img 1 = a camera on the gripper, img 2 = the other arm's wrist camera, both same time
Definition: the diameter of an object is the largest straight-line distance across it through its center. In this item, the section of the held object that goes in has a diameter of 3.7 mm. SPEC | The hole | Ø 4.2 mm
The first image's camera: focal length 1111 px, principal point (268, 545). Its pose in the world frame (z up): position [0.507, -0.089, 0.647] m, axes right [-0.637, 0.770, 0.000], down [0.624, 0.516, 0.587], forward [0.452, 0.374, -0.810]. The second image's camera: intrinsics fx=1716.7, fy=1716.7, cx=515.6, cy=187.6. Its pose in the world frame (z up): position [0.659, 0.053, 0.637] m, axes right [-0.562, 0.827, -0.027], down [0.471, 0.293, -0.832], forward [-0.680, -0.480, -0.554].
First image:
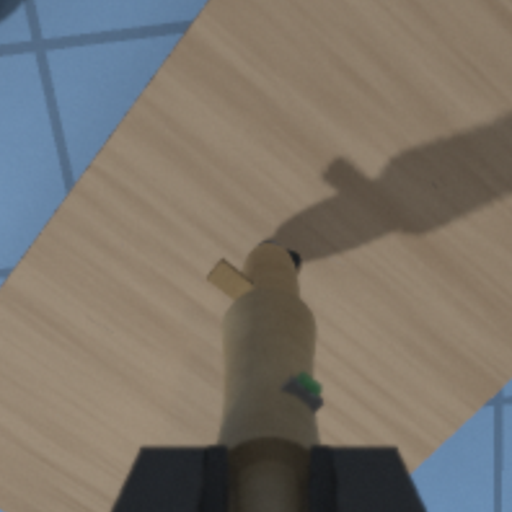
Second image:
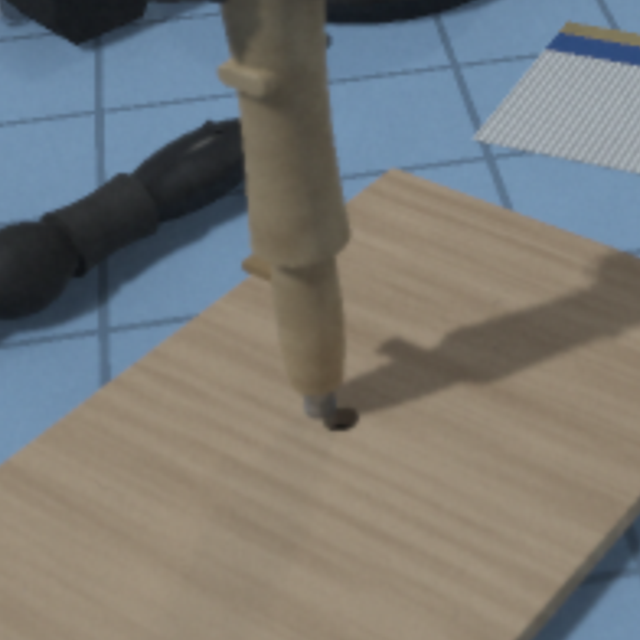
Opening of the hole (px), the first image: (286, 265)
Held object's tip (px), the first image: (268, 252)
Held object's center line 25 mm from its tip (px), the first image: (268, 335)
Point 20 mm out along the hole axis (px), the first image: (288, 330)
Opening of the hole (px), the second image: (340, 418)
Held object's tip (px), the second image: (320, 409)
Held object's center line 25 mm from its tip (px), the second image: (299, 232)
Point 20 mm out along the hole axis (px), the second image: (325, 279)
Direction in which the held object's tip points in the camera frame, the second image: [0.03, 0.83, 0.55]
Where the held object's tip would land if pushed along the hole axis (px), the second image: (320, 410)
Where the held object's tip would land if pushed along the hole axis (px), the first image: (268, 252)
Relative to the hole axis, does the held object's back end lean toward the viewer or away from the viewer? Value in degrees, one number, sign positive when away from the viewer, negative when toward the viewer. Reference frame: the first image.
0
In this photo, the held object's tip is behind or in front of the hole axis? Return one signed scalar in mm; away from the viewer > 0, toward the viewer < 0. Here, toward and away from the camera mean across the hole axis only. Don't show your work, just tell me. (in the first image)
-1.8
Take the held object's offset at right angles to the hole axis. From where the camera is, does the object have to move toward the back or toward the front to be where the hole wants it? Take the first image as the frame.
back
